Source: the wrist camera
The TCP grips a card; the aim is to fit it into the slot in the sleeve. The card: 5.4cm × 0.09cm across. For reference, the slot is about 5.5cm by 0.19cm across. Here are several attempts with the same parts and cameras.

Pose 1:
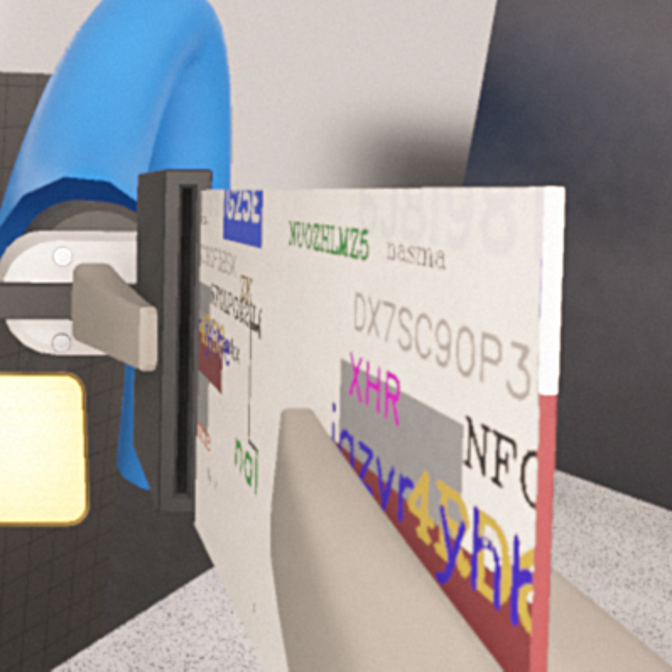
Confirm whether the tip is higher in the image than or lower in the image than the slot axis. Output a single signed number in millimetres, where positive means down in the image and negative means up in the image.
0.0
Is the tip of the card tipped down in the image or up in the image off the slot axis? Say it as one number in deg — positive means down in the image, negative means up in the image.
0

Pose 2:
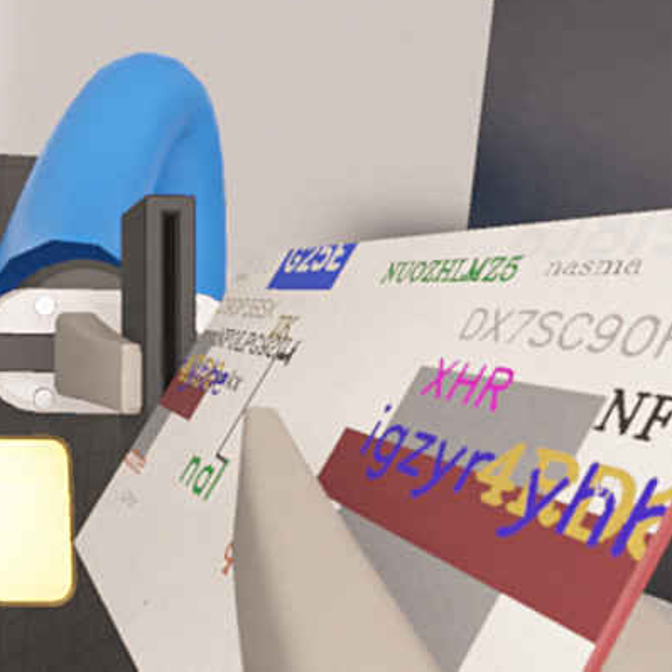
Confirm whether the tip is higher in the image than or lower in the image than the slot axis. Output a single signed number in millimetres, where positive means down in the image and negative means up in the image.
2.1
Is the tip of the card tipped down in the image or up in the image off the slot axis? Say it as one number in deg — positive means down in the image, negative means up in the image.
0

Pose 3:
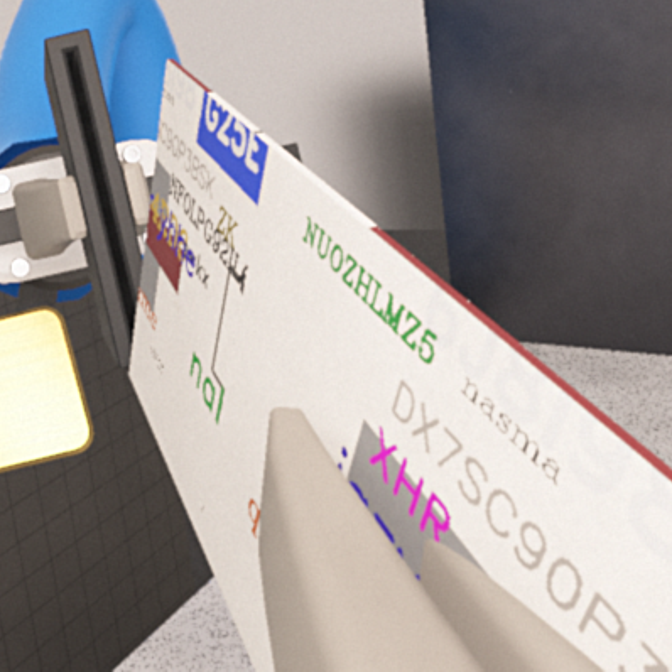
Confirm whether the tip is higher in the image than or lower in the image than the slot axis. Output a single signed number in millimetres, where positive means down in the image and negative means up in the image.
6.0
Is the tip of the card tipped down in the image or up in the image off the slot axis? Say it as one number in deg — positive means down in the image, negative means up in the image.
-26

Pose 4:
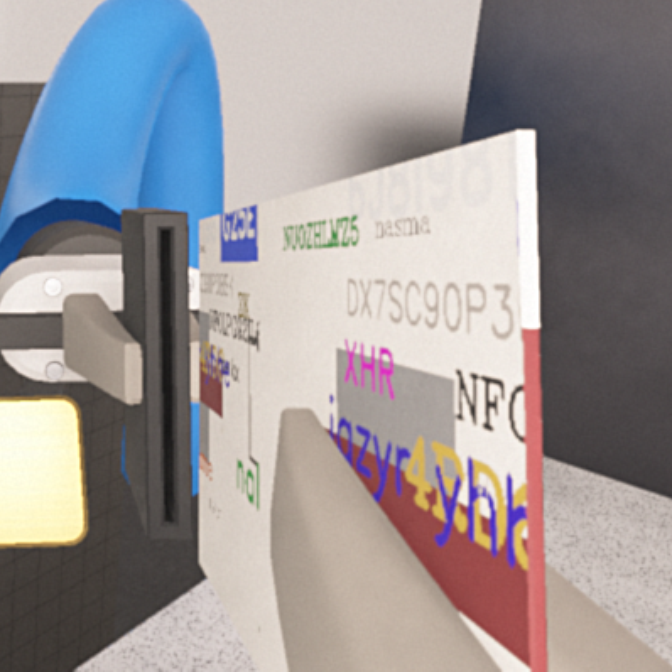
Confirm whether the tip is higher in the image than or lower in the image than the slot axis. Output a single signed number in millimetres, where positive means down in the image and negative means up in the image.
-3.0
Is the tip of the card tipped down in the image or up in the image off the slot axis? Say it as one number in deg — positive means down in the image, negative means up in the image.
5

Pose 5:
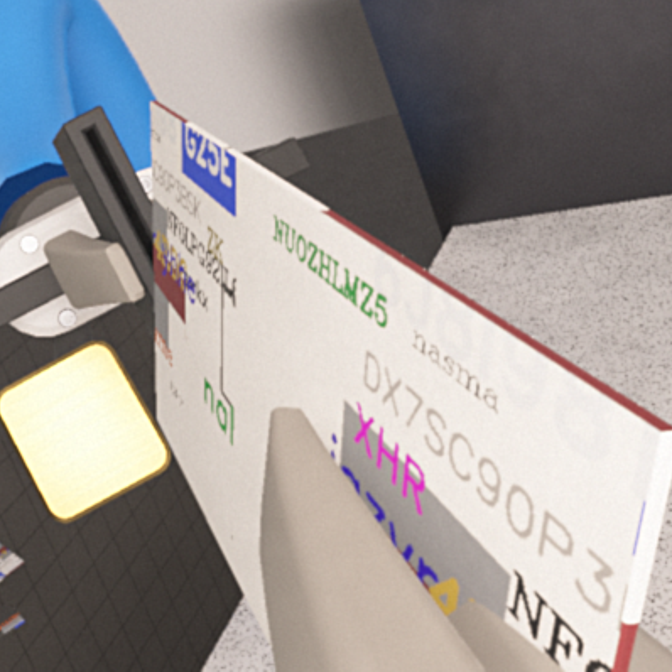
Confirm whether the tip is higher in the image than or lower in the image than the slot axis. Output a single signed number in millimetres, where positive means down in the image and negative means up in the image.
0.2
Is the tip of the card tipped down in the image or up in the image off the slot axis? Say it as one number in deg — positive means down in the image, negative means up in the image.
-18

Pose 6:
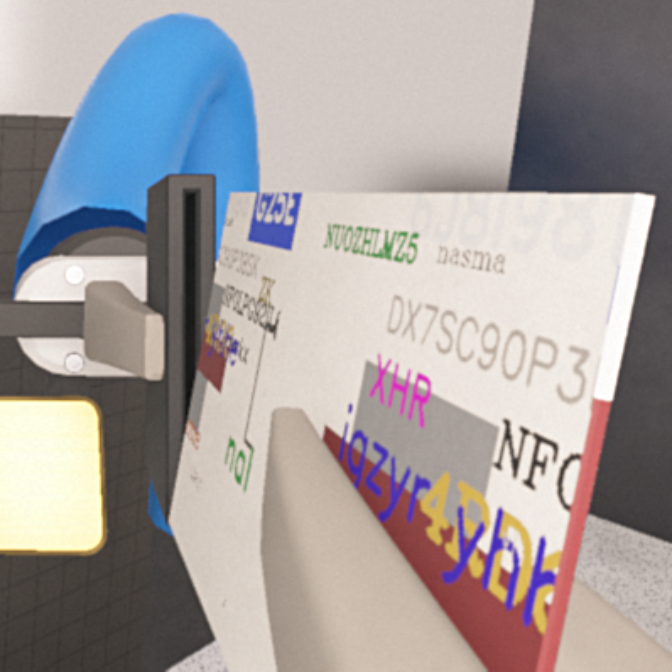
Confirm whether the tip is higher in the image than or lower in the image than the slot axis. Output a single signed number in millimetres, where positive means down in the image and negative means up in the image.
0.0
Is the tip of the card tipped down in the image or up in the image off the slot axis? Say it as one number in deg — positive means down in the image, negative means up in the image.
-4
